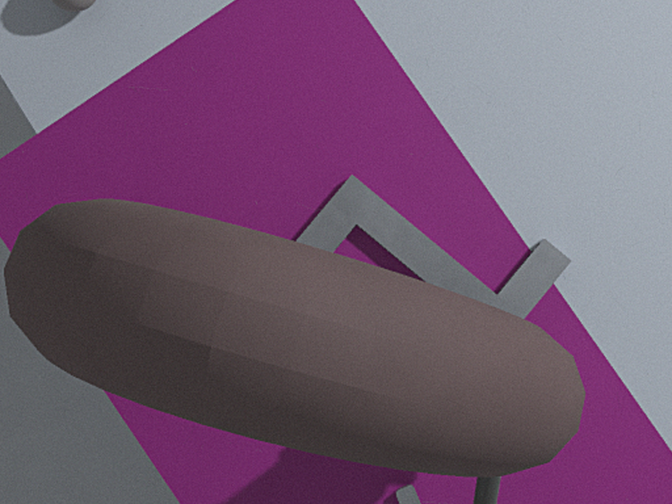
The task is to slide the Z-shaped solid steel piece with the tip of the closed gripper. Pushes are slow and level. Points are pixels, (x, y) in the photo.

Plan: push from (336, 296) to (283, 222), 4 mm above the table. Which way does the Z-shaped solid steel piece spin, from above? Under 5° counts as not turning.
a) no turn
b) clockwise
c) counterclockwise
b
